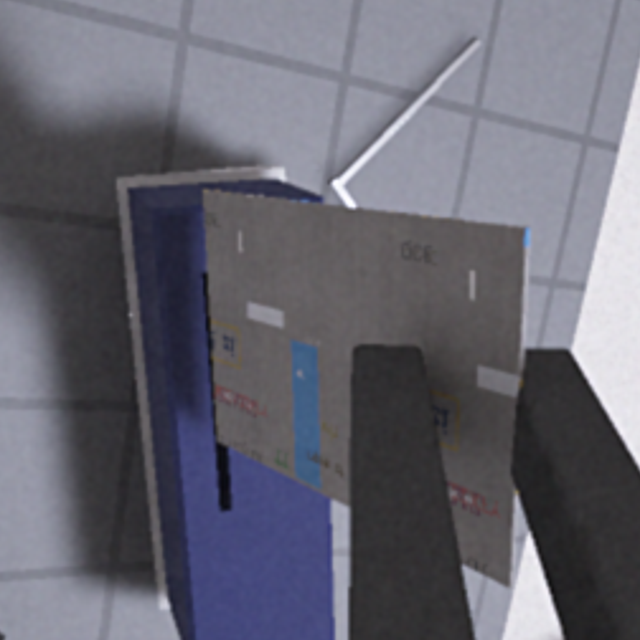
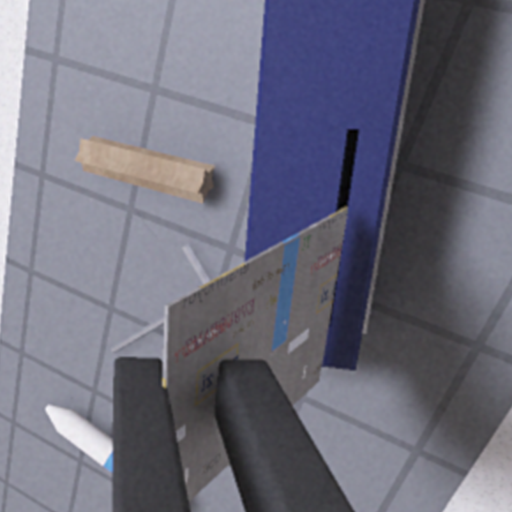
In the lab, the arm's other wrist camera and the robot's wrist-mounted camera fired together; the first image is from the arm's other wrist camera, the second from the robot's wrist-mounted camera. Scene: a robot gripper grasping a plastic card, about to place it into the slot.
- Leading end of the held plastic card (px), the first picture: (211, 320)
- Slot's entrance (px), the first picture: (218, 397)
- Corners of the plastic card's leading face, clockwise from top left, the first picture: (202, 197), (206, 196), (220, 434), (216, 434)
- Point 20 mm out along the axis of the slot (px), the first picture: (239, 427)
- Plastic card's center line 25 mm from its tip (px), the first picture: (278, 341)
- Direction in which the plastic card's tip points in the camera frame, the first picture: [-0.61, -0.23, 0.76]
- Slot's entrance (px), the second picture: (338, 235)
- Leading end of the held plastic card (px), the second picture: (331, 300)
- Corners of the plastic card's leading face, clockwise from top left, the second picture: (344, 212), (347, 212), (320, 377), (317, 376)
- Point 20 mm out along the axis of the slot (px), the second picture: (333, 253)
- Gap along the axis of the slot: 3.0 mm
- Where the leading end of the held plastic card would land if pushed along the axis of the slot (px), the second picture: (332, 297)
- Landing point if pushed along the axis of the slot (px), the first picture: (208, 317)

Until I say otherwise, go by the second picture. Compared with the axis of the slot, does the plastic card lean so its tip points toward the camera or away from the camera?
Toward

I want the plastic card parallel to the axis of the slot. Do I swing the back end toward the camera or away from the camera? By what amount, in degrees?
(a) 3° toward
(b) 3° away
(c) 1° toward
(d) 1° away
a

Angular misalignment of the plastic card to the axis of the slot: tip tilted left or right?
Right

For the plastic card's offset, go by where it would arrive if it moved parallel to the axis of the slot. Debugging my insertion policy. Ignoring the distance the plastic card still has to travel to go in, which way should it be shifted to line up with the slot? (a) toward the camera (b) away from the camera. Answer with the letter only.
a

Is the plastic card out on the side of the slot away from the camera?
Yes

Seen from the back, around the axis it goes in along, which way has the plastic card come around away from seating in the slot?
Clockwise
